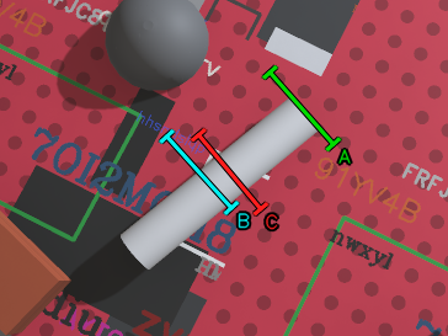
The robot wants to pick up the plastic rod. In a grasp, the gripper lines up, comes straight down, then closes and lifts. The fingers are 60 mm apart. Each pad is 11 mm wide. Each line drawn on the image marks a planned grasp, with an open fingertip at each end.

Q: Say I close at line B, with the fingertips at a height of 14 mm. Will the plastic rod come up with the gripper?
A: Yes.
